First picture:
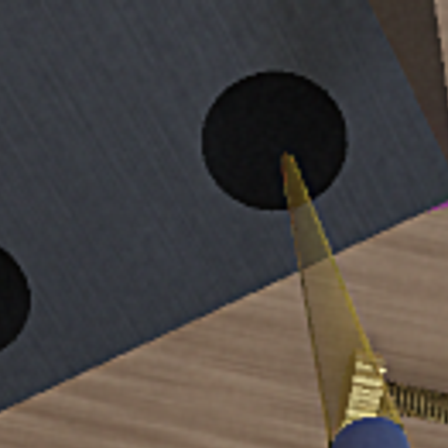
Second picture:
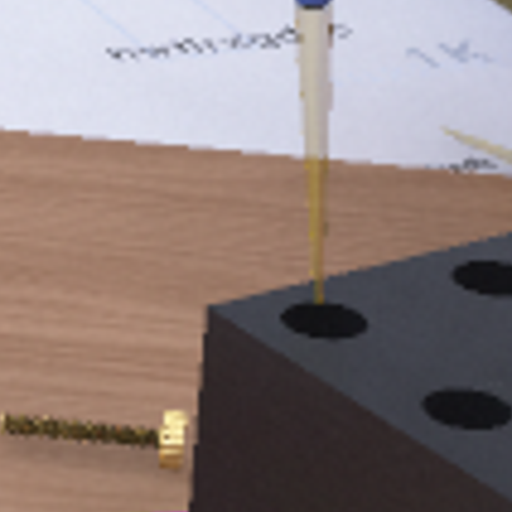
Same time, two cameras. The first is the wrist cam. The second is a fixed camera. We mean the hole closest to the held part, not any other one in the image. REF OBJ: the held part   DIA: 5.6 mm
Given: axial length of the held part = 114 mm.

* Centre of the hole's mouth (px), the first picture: (274, 142)
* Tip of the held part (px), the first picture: (287, 160)
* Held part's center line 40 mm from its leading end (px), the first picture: (351, 388)
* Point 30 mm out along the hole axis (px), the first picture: (276, 312)
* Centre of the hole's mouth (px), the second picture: (324, 320)
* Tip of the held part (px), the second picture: (318, 303)
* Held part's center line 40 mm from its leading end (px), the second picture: (314, 55)
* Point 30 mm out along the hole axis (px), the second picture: (343, 133)
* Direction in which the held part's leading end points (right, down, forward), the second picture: [0.07, 0.89, 0.45]
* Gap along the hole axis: 3 mm
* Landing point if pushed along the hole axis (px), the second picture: (316, 319)
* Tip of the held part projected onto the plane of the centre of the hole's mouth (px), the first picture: (286, 146)
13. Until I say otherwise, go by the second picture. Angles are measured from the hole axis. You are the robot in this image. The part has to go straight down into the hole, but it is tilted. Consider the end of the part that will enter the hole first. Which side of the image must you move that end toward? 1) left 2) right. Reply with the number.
1
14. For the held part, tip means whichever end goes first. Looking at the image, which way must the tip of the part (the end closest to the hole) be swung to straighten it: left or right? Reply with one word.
left
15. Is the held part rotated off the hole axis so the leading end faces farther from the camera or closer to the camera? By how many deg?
Farther, 3 deg
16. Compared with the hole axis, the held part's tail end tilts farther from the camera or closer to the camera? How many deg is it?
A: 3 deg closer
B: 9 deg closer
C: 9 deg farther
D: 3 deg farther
A
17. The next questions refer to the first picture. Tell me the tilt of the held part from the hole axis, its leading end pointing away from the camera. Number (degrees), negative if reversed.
1
